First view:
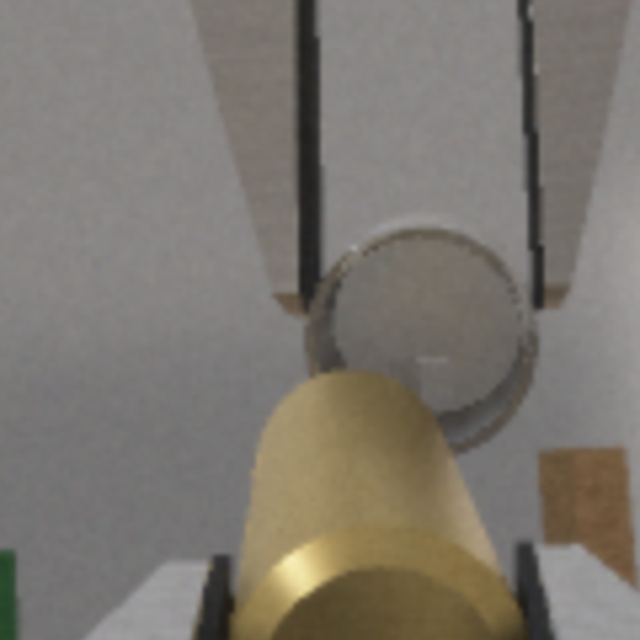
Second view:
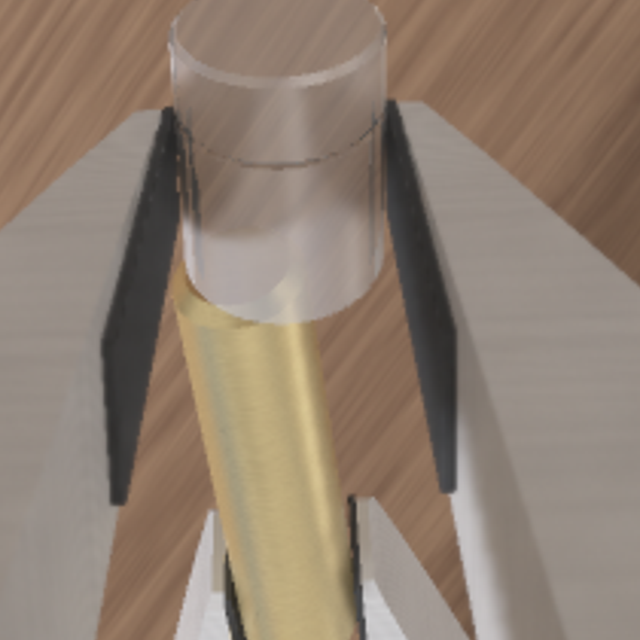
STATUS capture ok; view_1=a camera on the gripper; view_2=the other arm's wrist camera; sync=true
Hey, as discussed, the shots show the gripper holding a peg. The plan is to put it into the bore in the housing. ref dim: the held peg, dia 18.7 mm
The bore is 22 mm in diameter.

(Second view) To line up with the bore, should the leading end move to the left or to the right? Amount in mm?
right, 6.3 mm
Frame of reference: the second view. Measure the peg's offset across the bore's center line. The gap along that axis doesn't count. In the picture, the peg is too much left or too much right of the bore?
Too much left
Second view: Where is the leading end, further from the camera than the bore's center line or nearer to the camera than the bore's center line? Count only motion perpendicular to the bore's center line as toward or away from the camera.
further
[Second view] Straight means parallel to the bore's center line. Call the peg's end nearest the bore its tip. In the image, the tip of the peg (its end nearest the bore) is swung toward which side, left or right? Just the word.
left
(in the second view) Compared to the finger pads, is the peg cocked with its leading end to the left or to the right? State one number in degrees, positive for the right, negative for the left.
-2
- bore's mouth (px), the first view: [420, 343]
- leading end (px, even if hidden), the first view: [351, 461]
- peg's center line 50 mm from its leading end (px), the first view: [369, 594]
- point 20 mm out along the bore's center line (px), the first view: [411, 369]
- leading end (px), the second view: [236, 264]
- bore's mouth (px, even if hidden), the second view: [284, 246]
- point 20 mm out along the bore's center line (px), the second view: [288, 369]
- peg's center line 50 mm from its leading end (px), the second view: [284, 521]
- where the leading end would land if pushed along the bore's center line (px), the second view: [233, 195]
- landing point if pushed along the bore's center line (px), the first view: [360, 440]
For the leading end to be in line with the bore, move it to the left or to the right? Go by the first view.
right
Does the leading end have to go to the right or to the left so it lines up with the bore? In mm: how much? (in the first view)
right, 6.4 mm
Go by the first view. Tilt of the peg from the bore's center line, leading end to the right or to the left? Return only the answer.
left
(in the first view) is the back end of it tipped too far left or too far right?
right
